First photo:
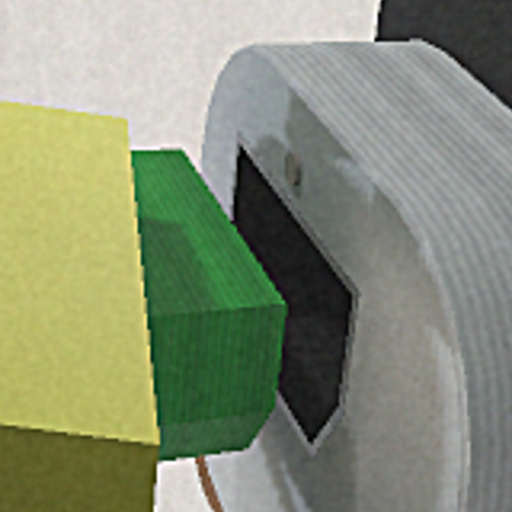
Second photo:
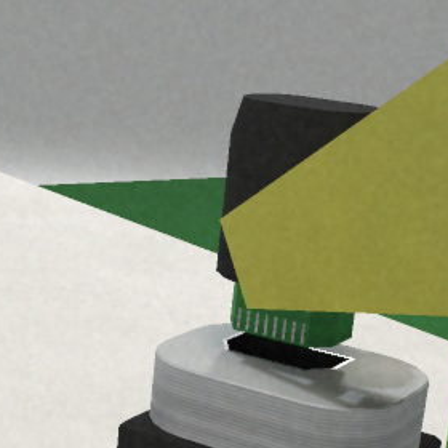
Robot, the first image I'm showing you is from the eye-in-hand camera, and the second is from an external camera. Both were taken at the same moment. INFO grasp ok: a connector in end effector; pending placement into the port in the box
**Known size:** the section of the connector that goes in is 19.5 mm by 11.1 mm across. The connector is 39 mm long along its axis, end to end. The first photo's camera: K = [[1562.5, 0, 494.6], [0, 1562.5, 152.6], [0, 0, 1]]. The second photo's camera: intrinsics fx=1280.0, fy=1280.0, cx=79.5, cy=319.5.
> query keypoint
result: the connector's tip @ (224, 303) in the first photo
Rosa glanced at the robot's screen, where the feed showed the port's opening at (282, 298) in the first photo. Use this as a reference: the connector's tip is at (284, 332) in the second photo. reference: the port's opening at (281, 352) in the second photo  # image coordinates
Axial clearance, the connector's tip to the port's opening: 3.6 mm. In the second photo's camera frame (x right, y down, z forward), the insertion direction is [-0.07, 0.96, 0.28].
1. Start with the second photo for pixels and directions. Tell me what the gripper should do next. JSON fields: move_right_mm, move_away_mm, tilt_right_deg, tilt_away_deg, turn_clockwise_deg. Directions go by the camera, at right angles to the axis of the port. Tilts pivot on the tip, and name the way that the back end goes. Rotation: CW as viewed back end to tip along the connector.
{"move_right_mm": 0.0, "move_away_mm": 0.0, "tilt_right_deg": 0, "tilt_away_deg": 0, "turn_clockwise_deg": 0}
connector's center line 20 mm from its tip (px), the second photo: (298, 216)
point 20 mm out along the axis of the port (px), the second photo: (295, 237)
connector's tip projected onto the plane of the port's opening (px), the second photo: (281, 352)
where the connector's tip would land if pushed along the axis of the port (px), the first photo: (282, 298)
